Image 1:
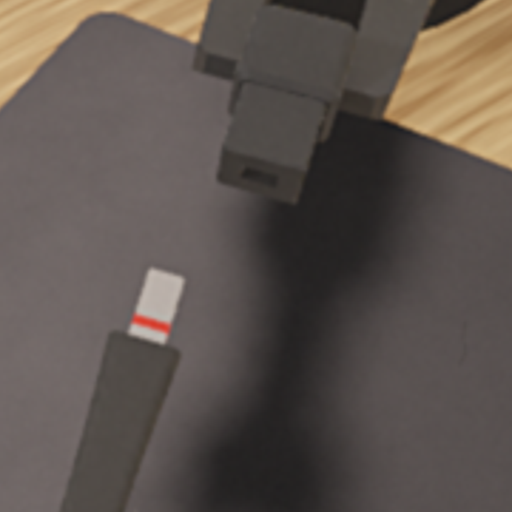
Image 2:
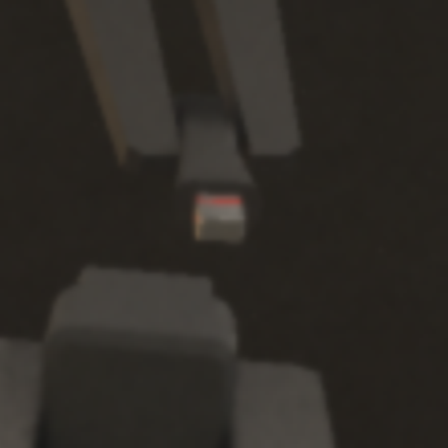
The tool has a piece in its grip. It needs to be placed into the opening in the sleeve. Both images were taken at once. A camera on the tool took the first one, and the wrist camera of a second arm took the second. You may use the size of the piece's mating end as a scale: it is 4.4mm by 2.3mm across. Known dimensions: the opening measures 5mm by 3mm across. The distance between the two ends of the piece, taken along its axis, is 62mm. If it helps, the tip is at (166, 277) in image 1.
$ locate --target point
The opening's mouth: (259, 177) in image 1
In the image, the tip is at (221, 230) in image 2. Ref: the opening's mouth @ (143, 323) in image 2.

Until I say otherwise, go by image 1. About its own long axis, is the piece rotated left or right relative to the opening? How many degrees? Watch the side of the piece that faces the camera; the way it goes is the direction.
right, 1.8°
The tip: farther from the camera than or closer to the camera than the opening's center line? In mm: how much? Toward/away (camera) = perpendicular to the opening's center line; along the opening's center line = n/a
closer, 3.7 mm
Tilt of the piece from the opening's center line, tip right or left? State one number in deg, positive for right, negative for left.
-1.2
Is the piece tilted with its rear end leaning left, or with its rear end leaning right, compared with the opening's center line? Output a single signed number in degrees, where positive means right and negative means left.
1.2
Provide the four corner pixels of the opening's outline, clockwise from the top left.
(242, 166), (278, 176), (275, 187), (239, 177)
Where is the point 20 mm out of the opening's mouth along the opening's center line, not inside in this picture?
(217, 305)
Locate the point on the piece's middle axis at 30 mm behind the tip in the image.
(95, 499)
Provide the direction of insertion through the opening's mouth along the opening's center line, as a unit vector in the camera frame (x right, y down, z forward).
[0.33, -0.86, 0.39]
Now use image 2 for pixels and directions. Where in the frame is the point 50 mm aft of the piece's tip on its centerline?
(204, 131)
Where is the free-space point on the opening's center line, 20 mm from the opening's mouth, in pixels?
(147, 265)
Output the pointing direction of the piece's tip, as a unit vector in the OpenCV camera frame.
[-0.05, 0.10, -0.99]
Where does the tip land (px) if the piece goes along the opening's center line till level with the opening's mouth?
(226, 284)
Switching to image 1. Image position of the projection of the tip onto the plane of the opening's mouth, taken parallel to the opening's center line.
(211, 146)
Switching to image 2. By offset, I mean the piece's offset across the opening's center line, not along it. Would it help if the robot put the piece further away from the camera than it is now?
Yes
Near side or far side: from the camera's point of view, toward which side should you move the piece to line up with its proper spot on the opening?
Far side
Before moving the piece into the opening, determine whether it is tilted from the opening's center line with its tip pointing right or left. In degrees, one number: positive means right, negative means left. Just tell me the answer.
1.1
